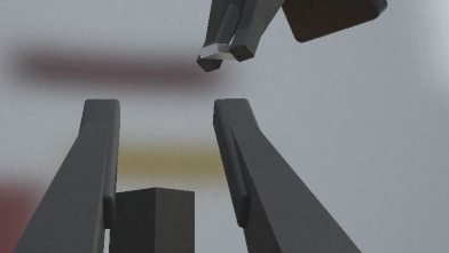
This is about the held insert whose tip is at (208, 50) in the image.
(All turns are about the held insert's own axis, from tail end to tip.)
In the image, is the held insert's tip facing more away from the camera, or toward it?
Toward
